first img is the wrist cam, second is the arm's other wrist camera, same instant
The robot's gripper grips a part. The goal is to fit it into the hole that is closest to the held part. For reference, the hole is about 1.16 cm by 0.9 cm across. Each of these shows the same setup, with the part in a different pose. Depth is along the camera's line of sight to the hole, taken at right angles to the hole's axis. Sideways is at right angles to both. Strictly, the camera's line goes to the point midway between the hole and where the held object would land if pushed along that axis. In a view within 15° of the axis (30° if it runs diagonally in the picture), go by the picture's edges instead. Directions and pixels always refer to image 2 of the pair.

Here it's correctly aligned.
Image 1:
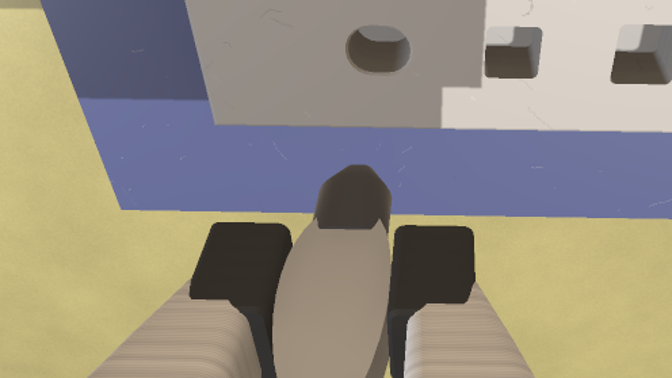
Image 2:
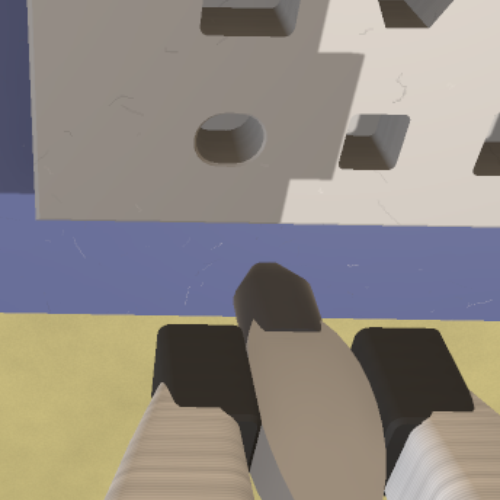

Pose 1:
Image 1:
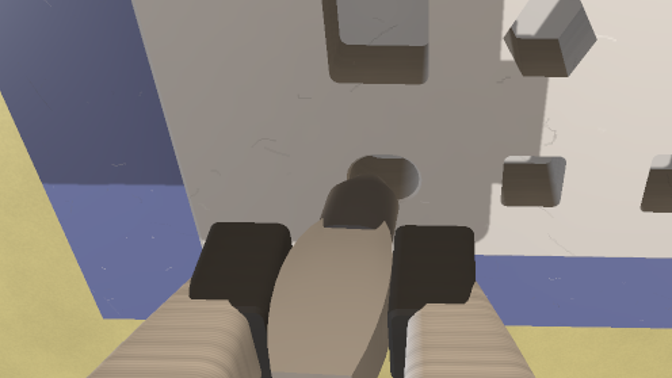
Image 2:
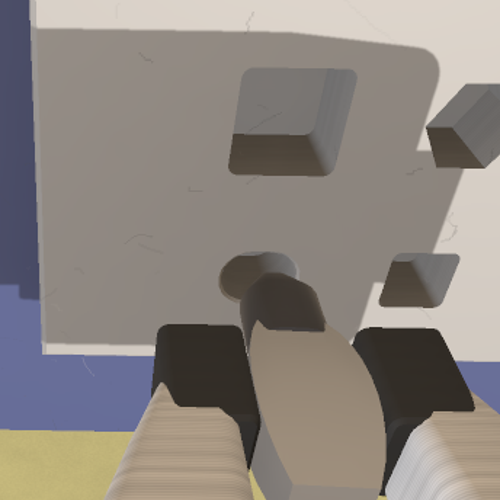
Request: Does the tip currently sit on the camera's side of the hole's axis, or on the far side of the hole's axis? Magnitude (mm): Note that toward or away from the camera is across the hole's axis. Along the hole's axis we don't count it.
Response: camera's side, 7.3 mm

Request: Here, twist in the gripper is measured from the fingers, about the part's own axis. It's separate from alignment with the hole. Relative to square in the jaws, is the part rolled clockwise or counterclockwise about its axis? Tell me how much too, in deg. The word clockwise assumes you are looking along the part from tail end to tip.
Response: clockwise, 0.1°

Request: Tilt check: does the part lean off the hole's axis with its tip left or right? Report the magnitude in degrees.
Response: right, 1.0°
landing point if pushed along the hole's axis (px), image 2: [259, 237]

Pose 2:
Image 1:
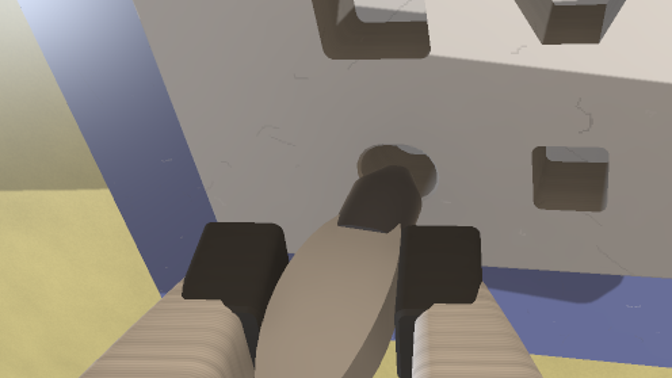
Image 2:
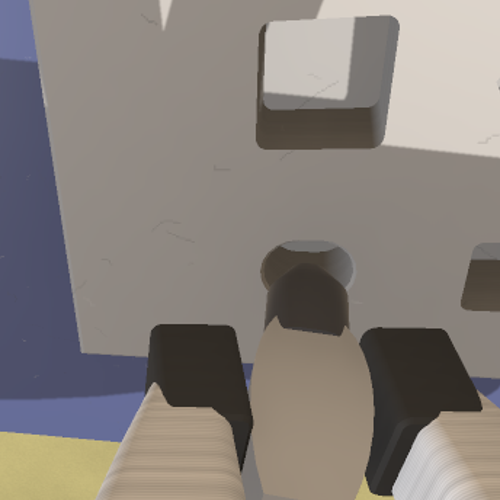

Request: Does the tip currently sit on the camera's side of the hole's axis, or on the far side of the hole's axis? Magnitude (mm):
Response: 0.0 mm

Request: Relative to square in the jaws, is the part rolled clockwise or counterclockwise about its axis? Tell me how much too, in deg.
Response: counterclockwise, 0.4°

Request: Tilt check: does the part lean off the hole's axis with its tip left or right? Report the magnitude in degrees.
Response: left, 0.8°
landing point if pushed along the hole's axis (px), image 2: [307, 272]
